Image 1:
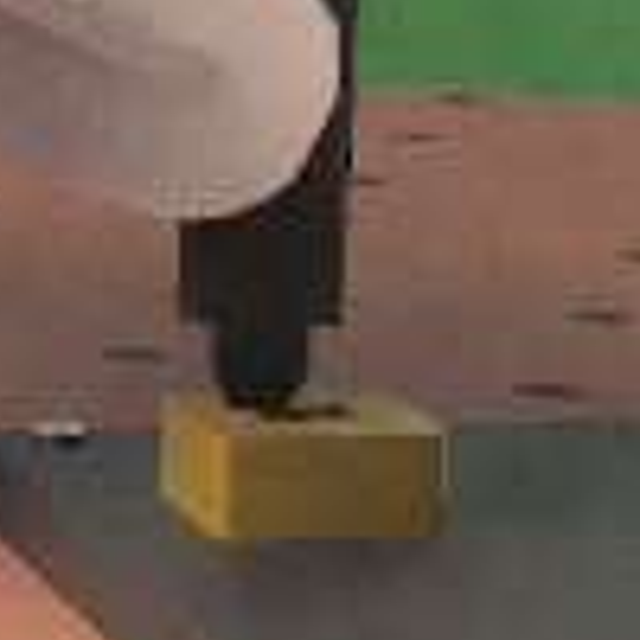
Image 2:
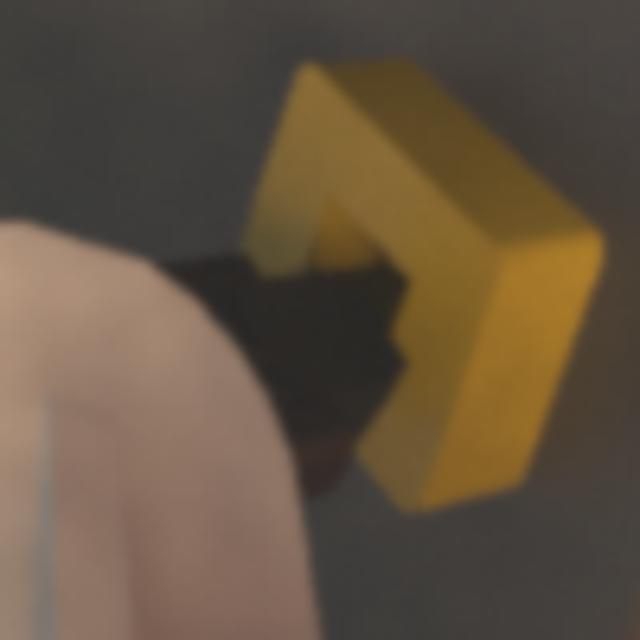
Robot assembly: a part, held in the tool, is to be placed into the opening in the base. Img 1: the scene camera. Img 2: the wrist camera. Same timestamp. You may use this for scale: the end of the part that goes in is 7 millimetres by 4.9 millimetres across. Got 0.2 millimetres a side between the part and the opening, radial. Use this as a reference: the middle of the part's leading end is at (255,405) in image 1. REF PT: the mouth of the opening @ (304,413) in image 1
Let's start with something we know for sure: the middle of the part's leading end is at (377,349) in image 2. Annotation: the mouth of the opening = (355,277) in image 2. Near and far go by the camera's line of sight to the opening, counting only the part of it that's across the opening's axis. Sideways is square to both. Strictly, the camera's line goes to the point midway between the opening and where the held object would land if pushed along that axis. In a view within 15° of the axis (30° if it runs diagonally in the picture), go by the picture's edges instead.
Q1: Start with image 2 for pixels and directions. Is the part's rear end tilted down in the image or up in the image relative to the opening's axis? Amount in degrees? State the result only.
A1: 0°
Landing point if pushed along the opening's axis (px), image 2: (379,349)
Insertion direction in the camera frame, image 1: [-0.03, 0.99, 0.14]
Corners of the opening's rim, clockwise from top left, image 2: (329,191), (412,279), (382,367), (301,275)
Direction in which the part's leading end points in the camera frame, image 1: [-0.03, 0.99, 0.14]
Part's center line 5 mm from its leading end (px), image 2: (304,364)
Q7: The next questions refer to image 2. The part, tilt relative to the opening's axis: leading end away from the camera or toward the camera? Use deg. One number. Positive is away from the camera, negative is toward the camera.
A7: 0
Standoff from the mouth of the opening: 0 mm
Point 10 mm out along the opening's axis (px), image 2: (207,302)
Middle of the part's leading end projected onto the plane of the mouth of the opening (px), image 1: (255,407)
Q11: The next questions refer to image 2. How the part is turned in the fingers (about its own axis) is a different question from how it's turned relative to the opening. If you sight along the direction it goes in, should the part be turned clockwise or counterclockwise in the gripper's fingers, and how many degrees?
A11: Clockwise, 9 degrees
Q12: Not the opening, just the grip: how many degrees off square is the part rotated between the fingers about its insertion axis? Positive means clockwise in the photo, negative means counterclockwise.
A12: -9°
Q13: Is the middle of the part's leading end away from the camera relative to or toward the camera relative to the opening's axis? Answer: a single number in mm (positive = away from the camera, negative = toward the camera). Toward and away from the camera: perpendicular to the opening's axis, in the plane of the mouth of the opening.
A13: -1
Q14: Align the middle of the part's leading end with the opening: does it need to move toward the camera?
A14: No
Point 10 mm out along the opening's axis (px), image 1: (310,278)
